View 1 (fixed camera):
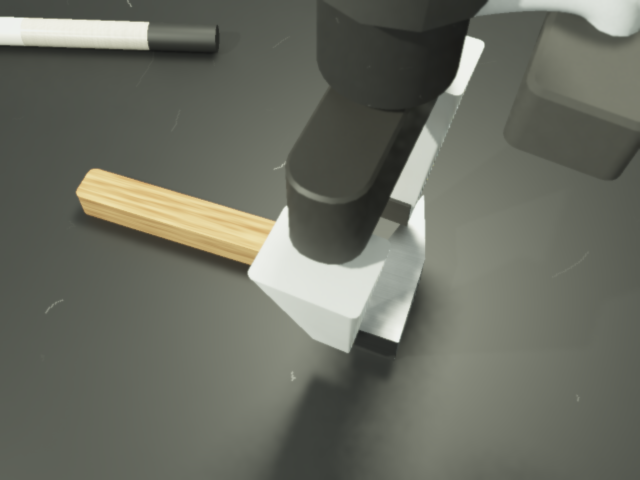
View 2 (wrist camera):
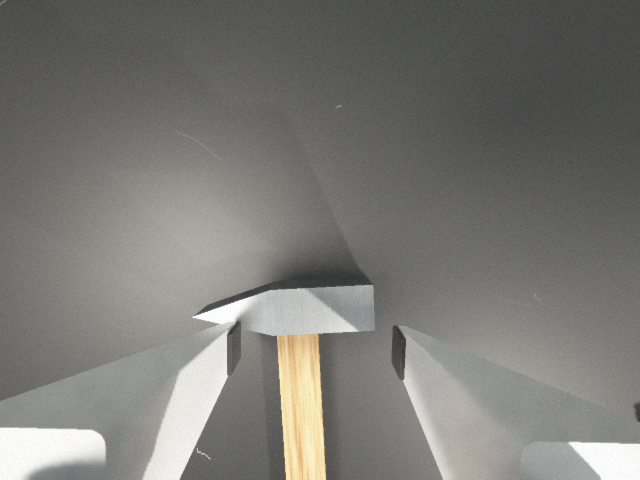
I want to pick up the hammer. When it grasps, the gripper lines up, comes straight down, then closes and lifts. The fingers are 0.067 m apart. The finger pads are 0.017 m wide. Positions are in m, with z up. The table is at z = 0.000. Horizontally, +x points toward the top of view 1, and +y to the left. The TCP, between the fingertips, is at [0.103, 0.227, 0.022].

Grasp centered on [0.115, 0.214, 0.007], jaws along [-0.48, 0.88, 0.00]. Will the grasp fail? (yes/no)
no
